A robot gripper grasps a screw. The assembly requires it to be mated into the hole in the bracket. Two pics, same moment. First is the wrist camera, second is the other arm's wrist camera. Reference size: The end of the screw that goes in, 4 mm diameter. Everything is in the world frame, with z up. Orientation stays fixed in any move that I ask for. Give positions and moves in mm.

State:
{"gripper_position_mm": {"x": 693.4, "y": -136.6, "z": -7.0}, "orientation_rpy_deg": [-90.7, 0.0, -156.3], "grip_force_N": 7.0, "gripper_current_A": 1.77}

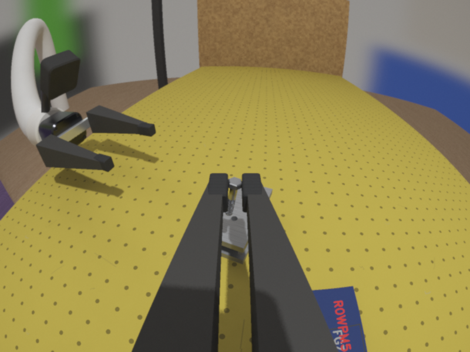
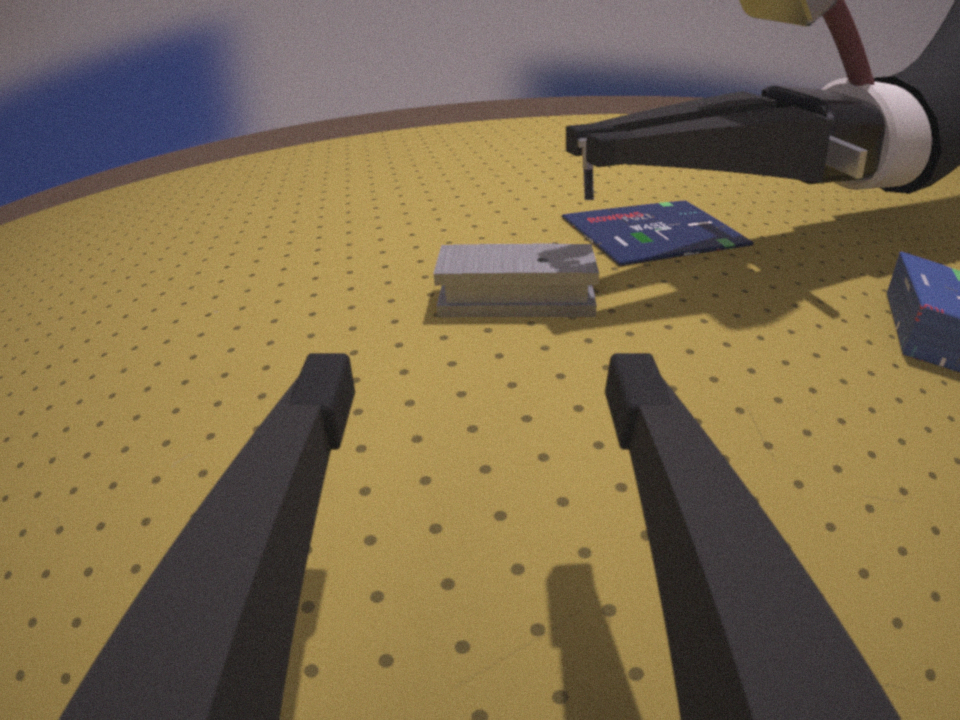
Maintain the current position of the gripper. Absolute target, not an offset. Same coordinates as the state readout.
{"x": 693.4, "y": -136.6, "z": -7.0}

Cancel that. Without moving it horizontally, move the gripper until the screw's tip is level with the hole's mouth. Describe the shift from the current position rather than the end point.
{"x": 0.0, "y": 0.0, "z": -22.6}
